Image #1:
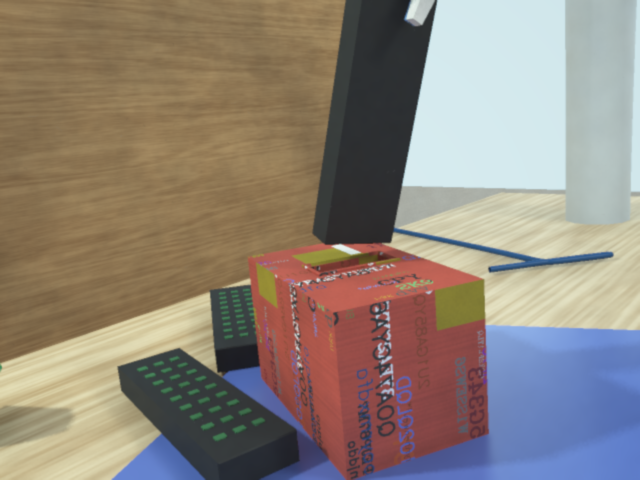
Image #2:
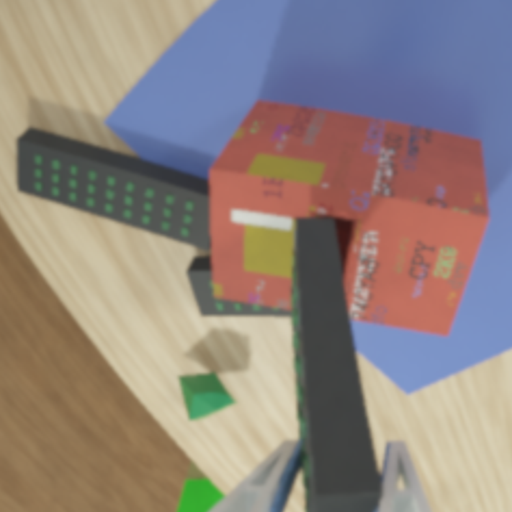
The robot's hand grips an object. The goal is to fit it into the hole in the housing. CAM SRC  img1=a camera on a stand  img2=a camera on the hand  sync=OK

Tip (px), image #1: (351, 239)
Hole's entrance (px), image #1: (350, 261)
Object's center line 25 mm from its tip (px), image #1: (359, 190)
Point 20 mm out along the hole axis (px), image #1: (347, 220)
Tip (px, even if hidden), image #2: (310, 257)
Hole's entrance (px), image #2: (329, 254)
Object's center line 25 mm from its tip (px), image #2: (314, 292)
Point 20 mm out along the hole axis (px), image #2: (321, 285)
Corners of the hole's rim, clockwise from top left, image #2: (314, 215), (353, 221), (342, 291), (307, 285)
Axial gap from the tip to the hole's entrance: 9.2 mm
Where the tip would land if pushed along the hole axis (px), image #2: (314, 244)
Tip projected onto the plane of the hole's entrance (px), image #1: (353, 257)

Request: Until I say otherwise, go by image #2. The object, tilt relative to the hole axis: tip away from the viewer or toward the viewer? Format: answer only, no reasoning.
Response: Away

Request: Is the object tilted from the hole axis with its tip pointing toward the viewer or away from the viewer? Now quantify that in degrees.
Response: 10° away

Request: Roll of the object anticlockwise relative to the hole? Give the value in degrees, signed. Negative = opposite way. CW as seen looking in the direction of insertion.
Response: +1

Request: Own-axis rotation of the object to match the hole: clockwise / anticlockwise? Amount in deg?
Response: 1° clockwise

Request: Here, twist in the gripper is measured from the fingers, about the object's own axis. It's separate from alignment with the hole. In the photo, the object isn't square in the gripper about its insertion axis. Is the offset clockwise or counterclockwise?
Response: Clockwise

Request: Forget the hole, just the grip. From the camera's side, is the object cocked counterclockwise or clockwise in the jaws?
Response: clockwise

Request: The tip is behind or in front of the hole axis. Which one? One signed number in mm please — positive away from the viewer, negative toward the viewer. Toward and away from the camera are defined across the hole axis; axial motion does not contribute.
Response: -3.7

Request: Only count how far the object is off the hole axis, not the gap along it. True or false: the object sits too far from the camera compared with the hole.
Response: False

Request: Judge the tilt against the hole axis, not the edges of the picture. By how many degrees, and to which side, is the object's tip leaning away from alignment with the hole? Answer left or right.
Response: 11 degrees, left

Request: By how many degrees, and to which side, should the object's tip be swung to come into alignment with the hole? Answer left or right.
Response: 11 degrees, right

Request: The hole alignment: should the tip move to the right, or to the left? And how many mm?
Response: 6.9 mm right

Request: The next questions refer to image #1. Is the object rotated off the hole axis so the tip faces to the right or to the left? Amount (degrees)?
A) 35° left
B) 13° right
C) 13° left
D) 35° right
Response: C

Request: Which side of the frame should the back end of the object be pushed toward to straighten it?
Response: Left
